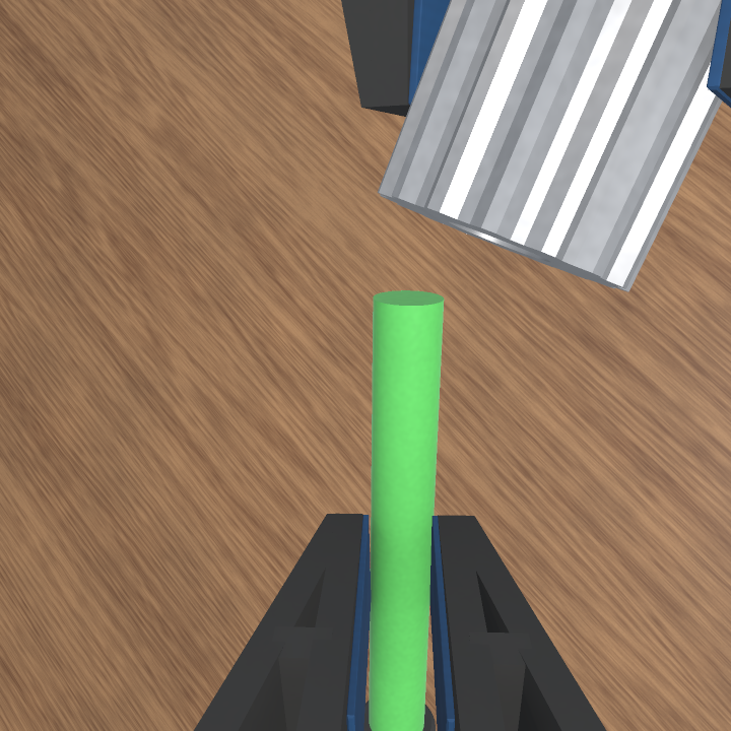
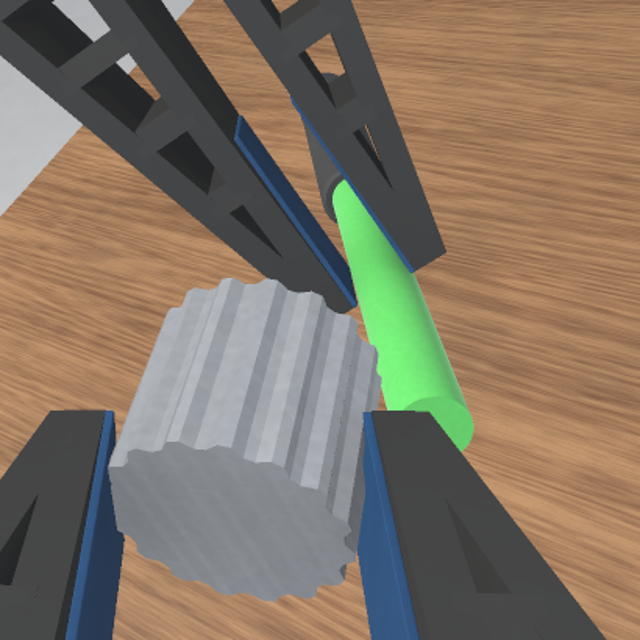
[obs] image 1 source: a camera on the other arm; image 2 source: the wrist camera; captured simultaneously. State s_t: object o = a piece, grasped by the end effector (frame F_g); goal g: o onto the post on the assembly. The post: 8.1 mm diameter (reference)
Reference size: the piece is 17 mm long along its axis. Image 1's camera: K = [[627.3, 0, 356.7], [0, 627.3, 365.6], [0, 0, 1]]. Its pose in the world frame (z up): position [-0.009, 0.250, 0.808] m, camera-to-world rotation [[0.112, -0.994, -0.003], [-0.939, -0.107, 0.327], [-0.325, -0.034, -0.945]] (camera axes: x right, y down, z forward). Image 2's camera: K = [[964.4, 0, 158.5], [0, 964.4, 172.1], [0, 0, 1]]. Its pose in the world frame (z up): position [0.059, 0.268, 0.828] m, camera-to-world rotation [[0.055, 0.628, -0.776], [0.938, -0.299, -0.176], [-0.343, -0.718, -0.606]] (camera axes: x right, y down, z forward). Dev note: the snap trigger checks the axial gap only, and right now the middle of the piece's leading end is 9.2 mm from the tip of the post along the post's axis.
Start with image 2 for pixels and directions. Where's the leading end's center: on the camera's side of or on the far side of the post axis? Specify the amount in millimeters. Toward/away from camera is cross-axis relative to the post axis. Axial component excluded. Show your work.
Image 2: leading end at [268, 359], post at [433, 429]
Image 1: leading end at [499, 242], post at [408, 297]
Let g be the gap along the axis, d the offset away from image 2's camera, and s the offset to the right in image 2
s ≈ -14.0 mm
In image 2 it looks -9.5 mm out along the axis: 0.6 g + 0.79 d + 0.09 s = -9.5
In image 1 it looks 4.4 mm out along the axis: 0.98 g + 0.2 d + 0.08 s = 4.4
Solving: g = 9.2 mm, d = -17.4 mm
Final answer: 17.4 mm to the camera's side
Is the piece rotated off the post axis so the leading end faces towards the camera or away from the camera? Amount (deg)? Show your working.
Leading end at [268, 359]
10 mm back along its center line: [244, 448]
If it were straight, that would be at [273, 425]
The difference has a component of 23.5 px away from the camera
At about 10.3 px/mm, that's 23.5 / 10.3 = 2.3 mm
Its tail end leans asin(2.3 / 10) = 13° that way, so its leading end points towards the camera
Final answer: 13 degrees towards
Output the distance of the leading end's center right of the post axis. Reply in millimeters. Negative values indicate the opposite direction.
-14.0
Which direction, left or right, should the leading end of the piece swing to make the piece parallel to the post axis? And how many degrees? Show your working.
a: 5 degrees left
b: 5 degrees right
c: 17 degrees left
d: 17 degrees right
Leading end at [268, 359]
10 mm back along its center line: [244, 448]
If it were straight, that would be at [273, 425]
The difference has a component of 34.9 px left
At about 12.09 px/mm, that's 34.9 / 12.09 = 2.9 mm
Its tail end leans asin(2.9 / 10) = 17° that way, so its leading end points right
Final answer: c
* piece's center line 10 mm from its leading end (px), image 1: [554, 113]
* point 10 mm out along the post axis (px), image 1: [410, 208]
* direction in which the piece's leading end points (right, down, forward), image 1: [-0.36, 0.91, 0.22]
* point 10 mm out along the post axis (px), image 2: [454, 494]
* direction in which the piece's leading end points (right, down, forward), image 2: [0.28, -0.60, 0.75]
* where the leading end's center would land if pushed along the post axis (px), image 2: [265, 310]
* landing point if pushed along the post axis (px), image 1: [490, 355]
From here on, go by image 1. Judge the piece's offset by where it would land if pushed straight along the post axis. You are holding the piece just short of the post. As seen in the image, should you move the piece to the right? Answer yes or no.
No
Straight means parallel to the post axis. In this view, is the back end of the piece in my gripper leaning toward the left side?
No
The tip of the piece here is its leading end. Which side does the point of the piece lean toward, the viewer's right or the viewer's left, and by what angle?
The viewer's left, 20°
